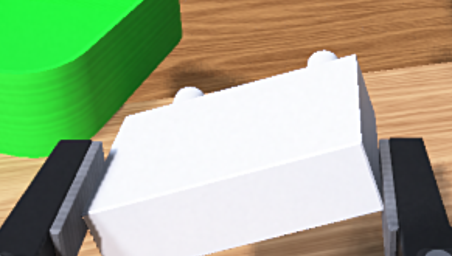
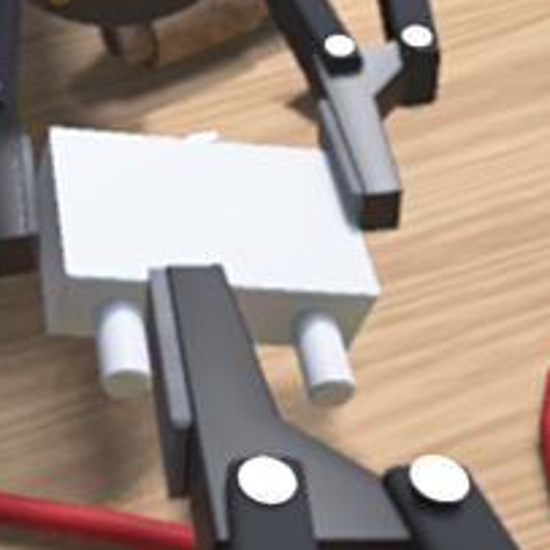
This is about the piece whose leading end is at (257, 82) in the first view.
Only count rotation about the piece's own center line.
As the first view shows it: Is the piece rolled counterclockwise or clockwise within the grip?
Counterclockwise

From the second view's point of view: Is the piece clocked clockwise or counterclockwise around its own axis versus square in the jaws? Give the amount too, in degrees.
Clockwise, 17 degrees

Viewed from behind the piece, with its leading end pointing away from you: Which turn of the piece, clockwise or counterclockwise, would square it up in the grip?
Clockwise

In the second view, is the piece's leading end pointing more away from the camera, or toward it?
Toward

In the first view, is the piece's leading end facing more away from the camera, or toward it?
Away
